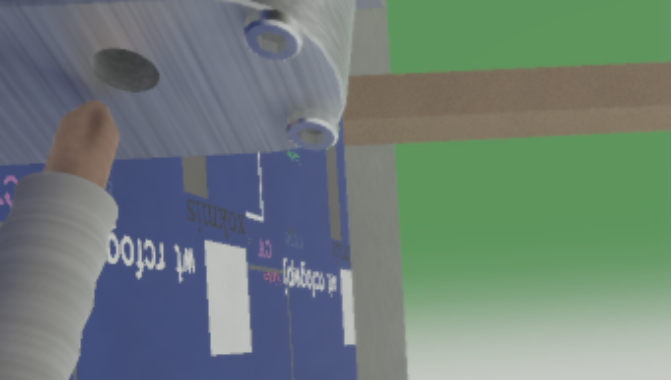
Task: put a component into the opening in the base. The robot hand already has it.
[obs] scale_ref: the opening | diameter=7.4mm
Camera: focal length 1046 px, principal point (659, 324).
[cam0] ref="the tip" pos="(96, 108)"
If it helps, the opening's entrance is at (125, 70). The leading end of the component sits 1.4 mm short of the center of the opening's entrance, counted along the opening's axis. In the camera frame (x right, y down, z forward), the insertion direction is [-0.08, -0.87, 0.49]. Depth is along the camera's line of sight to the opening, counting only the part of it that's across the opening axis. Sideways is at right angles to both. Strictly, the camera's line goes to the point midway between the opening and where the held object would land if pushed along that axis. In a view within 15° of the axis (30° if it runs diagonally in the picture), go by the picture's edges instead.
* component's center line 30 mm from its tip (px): (33, 311)
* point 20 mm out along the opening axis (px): (93, 207)
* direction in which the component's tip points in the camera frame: [-0.07, -0.83, 0.55]
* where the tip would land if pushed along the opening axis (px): (98, 99)
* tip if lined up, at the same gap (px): (123, 79)
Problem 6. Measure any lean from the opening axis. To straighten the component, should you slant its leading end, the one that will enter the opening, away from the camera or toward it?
toward
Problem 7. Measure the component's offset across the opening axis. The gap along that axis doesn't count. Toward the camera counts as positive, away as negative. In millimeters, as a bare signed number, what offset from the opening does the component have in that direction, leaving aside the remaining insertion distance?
-6.7
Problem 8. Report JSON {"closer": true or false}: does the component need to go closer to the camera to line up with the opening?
{"closer": true}
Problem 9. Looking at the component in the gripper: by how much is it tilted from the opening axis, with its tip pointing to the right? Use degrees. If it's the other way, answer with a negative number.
2
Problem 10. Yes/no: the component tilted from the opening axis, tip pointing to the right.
yes
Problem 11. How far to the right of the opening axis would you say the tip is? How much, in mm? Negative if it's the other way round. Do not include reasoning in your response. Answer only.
-2.0
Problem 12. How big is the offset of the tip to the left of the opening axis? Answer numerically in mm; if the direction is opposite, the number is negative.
2.0
